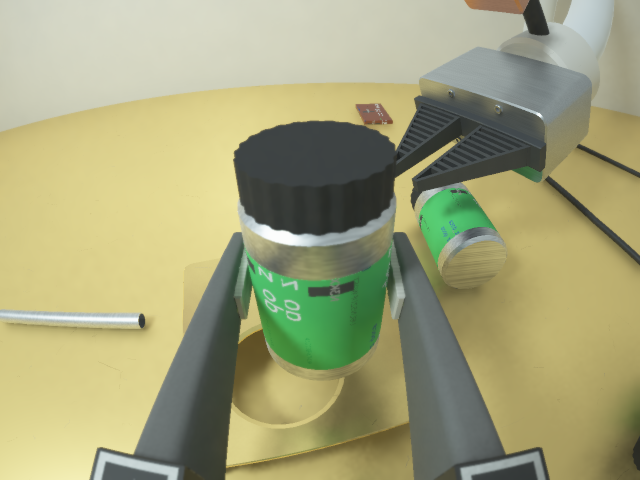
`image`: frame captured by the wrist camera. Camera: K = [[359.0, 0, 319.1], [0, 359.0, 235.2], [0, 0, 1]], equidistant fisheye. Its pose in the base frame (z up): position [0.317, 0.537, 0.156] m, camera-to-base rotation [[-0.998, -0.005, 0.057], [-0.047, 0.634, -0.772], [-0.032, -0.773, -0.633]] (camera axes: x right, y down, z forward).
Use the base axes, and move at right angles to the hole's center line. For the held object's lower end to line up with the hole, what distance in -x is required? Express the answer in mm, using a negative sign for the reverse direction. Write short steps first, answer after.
Move right ≈ -18.0 mm, along [-0.98, -0.20, 0.00]
Move away from the camera ≈ 0.4 mm, along [0.20, -0.98, 0.00]
x: -18.0 × -0.98 + 0.4 × 0.2 = 17.7 mm
=> -17.7

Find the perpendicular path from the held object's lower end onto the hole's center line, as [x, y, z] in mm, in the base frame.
[17.8, 3.2, 0.0]

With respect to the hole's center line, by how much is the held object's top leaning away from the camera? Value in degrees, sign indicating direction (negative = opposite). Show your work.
If it were straight, the held object would be seen about 35° from end-on
It's seen about 37° from end-on
Its top leans 37 - 35 = 2° away from the camera, so its leading end points toward the camera
=> 2

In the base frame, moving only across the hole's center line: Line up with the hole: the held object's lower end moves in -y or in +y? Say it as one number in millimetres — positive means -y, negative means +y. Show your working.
Move right ≈ -18.0 mm, along [-0.98, -0.20, 0.00]
Move away from the camera ≈ 0.4 mm, along [0.20, -0.98, 0.00]
y: -18.0 × -0.2 + 0.4 × -0.98 = 3.2 mm
=> -3.2

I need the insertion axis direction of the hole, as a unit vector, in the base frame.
[0.00, 0.00, -1.00]

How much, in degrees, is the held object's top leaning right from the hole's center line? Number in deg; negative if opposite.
0

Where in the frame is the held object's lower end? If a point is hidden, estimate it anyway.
(322, 335)

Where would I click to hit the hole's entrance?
(280, 369)

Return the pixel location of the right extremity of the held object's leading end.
(371, 327)

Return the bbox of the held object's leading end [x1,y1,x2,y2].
[271, 298, 373, 378]

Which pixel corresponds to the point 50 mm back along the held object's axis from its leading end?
(317, 225)

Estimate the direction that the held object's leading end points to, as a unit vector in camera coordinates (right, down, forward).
[0.03, 0.79, 0.61]

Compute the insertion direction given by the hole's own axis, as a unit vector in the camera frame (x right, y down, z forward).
[0.03, 0.77, 0.63]

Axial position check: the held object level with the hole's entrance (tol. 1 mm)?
no

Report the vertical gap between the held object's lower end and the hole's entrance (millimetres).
22.1 mm

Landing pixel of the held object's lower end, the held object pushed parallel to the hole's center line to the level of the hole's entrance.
(323, 364)
